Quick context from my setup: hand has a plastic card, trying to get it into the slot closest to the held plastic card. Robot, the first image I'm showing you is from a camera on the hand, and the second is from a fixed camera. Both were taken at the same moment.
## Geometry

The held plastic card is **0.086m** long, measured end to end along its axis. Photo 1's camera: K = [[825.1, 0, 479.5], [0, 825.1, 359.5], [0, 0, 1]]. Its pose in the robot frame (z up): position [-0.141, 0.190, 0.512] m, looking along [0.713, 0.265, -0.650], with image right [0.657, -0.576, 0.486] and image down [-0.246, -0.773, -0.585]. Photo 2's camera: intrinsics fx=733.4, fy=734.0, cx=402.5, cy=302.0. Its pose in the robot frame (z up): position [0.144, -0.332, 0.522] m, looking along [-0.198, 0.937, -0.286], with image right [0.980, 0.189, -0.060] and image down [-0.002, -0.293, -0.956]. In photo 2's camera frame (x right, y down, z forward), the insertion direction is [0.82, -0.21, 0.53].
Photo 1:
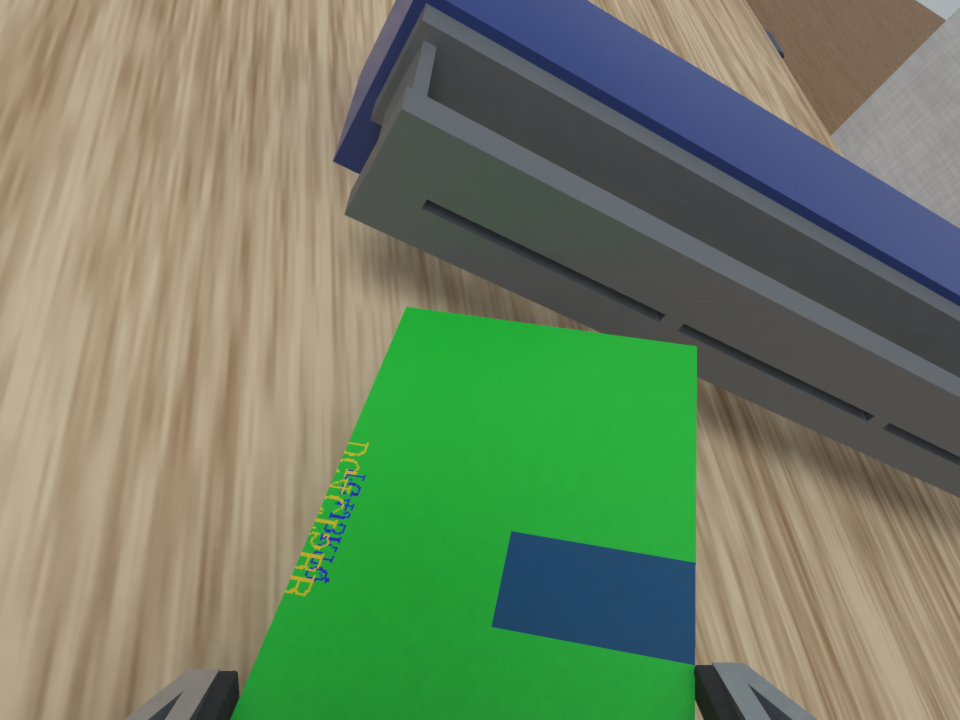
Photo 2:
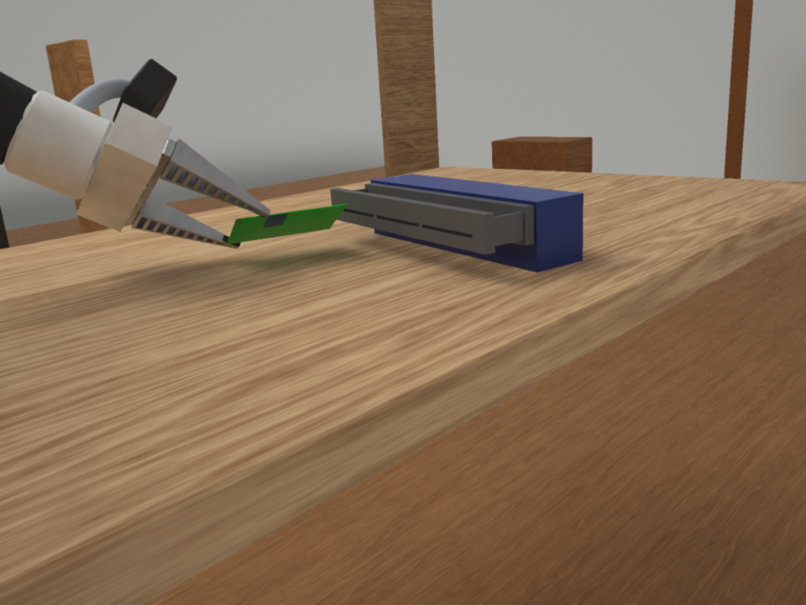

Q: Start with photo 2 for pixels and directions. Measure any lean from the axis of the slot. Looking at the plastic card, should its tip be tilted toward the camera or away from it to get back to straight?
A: away
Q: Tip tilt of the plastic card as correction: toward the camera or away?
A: As correction, the tip should be tilted 9° away from the camera.
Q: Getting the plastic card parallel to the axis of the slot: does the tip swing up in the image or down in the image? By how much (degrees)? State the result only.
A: Up, 1°
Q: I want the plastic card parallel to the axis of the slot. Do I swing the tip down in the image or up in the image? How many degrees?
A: Up, 1°
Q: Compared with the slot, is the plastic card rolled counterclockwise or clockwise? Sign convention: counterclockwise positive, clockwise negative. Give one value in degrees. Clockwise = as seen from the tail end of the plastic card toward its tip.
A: 29
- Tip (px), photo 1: (548, 327)
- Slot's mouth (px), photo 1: (549, 264)
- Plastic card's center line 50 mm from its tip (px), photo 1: (500, 550)
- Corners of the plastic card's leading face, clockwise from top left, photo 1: (413, 307), (689, 344), (688, 348), (413, 310)
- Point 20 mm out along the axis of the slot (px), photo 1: (550, 335)
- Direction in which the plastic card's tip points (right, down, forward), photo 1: [0.20, -0.66, 0.73]
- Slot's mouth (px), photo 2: (355, 212)
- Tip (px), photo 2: (338, 216)
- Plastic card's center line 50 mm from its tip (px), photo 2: (277, 225)
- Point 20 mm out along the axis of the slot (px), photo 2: (333, 215)
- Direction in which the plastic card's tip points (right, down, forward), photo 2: [0.90, -0.18, 0.39]
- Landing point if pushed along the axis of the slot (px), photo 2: (355, 213)
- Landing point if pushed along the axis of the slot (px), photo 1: (547, 269)
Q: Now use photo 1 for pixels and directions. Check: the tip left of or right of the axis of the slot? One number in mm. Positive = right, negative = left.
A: -0.4
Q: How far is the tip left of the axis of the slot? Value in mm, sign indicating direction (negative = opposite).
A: 0.4
